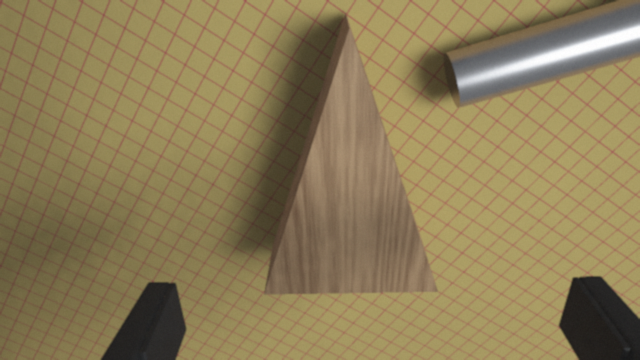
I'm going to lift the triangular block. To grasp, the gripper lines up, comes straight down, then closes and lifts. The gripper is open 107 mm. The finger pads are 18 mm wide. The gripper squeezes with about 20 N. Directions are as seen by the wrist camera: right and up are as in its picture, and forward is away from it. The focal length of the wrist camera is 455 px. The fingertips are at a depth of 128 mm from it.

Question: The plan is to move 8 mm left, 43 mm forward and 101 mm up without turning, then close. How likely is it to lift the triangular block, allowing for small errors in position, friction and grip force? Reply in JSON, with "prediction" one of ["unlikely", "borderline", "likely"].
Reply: {"prediction": "borderline"}

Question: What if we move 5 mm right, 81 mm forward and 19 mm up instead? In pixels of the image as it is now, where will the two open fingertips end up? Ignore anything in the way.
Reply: (246, 216) and (480, 212)
